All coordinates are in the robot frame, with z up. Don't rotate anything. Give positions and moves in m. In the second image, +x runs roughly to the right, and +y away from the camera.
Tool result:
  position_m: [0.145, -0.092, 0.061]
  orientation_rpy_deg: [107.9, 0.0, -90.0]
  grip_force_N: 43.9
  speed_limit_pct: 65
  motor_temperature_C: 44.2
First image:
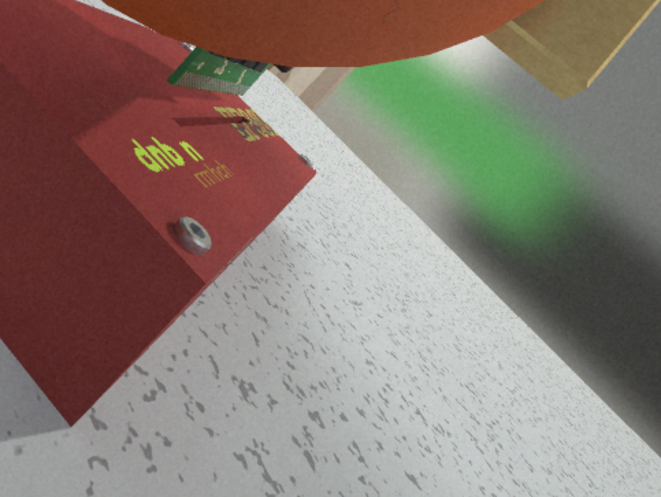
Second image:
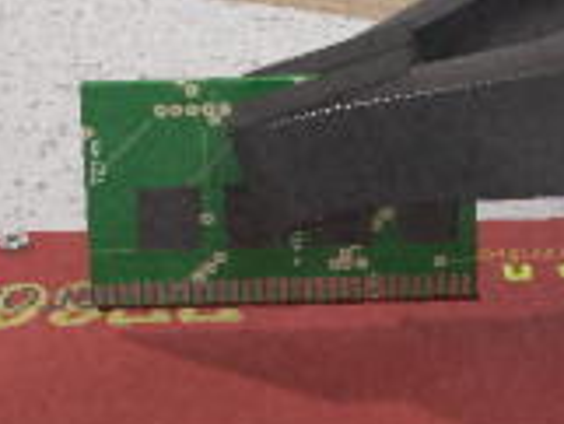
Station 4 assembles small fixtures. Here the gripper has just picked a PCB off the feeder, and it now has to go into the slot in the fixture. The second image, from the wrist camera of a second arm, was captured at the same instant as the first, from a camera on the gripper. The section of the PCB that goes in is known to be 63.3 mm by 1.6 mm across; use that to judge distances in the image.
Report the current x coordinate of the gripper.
0.145
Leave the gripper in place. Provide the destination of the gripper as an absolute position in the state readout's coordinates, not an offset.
[0.145, -0.092, 0.061]
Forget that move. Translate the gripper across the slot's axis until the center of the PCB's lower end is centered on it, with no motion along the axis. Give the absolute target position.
[0.145, -0.085, 0.061]
